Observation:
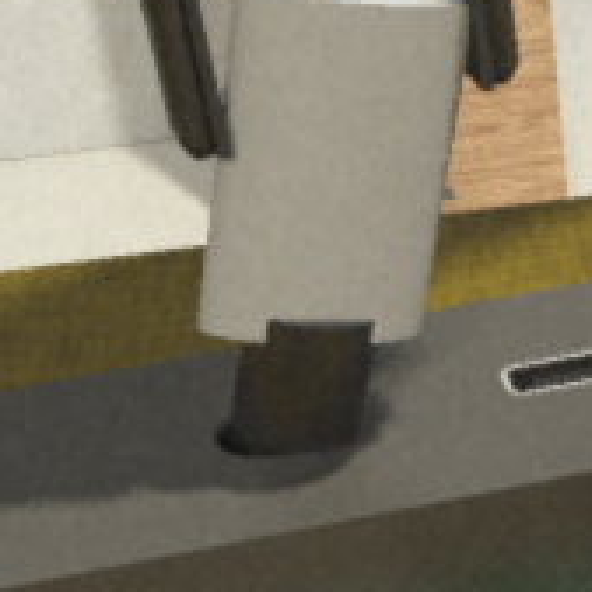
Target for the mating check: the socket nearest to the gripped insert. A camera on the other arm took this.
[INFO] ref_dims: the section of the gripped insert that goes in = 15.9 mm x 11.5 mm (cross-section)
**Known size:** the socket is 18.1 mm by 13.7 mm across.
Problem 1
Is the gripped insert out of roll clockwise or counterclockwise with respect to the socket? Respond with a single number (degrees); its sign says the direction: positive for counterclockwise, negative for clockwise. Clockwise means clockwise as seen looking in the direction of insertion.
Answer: +7
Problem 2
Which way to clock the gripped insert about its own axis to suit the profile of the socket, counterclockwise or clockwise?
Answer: Clockwise
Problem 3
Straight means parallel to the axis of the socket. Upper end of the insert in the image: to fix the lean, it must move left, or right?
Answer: left
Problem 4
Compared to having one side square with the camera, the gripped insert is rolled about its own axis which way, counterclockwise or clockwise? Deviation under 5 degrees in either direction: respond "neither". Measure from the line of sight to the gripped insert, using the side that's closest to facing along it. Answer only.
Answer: Counterclockwise
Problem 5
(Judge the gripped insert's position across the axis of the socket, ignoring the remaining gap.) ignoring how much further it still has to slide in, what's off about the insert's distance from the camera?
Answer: it's too close
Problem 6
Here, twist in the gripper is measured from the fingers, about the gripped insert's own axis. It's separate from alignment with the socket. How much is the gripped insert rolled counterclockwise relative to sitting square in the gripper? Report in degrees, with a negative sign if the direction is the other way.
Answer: -1
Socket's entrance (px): (289, 424)
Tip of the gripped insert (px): (296, 428)
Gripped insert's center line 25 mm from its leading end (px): (324, 234)
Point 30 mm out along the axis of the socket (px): (247, 202)
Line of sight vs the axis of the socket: 60 degrees
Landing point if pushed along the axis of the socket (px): (303, 464)
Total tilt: 16 degrees
